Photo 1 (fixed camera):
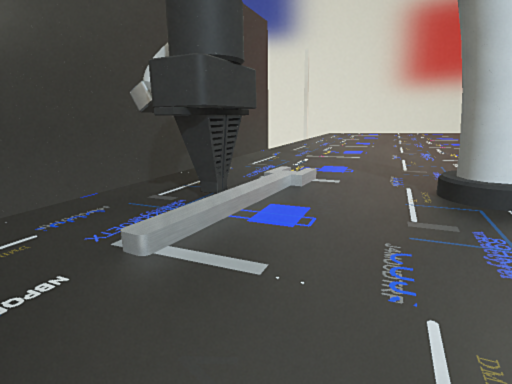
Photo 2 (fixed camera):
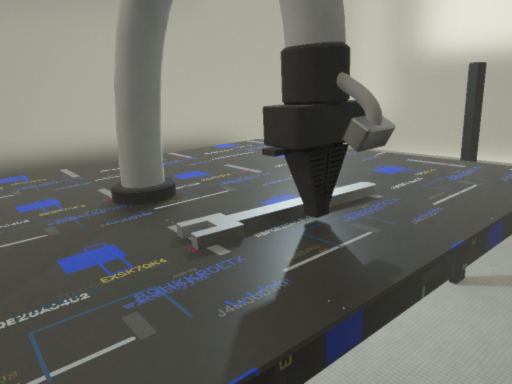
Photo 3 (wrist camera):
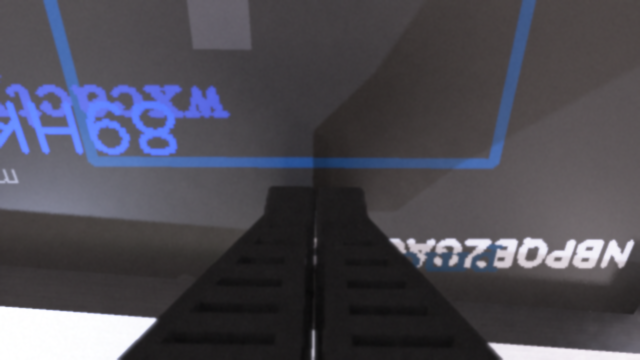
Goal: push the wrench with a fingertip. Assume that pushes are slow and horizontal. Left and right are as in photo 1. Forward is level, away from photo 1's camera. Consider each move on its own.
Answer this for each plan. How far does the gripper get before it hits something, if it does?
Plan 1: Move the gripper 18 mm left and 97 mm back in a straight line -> About 42 mm
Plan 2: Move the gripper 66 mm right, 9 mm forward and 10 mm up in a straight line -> About 18 mm
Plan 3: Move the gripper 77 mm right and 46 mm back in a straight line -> About 15 mm
